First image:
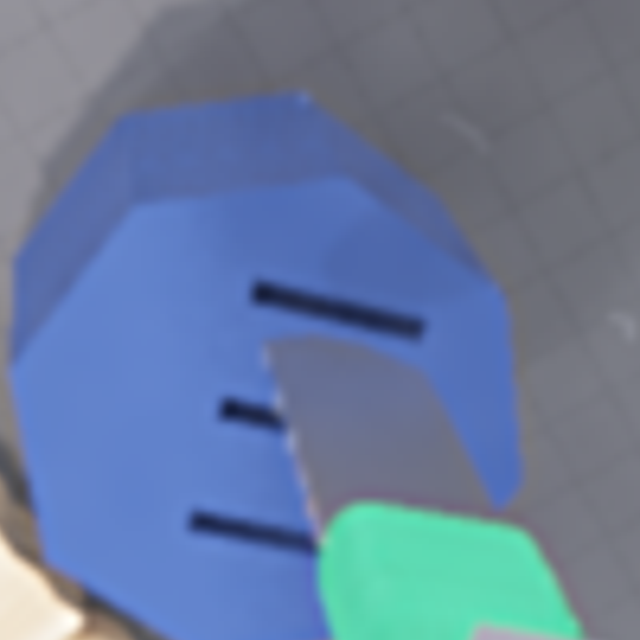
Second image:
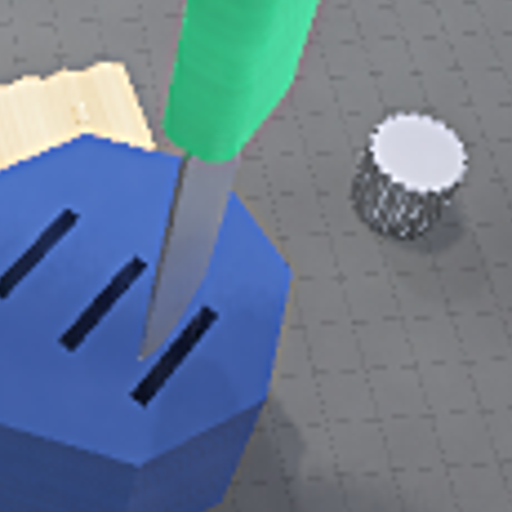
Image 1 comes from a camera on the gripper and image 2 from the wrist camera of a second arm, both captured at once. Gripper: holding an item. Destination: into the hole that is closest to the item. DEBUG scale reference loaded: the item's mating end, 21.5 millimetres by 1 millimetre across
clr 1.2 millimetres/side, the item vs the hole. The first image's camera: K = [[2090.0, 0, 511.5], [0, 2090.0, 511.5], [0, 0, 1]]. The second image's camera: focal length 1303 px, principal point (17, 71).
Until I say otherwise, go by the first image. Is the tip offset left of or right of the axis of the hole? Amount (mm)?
Left, 1.7 mm
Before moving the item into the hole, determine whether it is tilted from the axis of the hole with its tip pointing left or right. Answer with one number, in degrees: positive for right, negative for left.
0
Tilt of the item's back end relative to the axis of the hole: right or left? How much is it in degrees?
0°
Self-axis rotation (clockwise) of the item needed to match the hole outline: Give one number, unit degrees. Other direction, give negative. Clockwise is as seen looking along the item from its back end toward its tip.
+2
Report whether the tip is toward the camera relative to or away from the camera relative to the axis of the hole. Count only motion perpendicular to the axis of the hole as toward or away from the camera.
Away
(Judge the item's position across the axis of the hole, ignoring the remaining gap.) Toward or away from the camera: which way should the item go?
Toward the camera
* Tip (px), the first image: (336, 340)
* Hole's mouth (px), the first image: (338, 311)
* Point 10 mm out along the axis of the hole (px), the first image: (348, 335)
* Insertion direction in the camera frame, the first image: [-0.20, -0.39, 0.90]
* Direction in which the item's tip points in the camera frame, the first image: [-0.20, -0.39, 0.90]
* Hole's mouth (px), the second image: (175, 354)
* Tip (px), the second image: (166, 335)
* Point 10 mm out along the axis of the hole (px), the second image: (182, 330)
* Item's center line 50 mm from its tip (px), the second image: (205, 189)
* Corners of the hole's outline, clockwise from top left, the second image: (204, 304), (219, 315), (144, 407), (129, 395)
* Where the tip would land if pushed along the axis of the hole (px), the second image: (163, 345)
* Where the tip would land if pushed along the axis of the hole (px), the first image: (332, 330)
